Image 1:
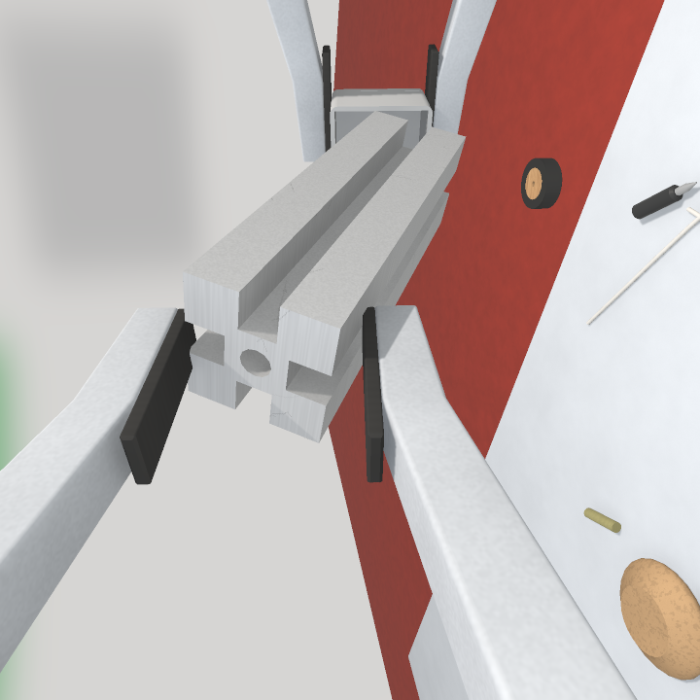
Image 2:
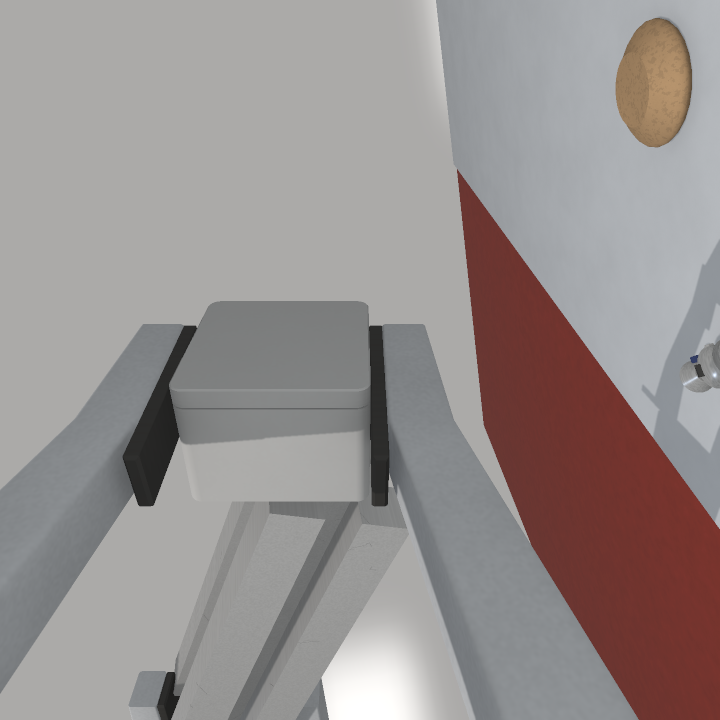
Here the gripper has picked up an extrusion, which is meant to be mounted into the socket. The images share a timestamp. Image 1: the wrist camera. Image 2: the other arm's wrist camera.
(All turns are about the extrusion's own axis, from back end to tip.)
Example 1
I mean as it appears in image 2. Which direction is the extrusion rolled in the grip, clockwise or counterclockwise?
counterclockwise
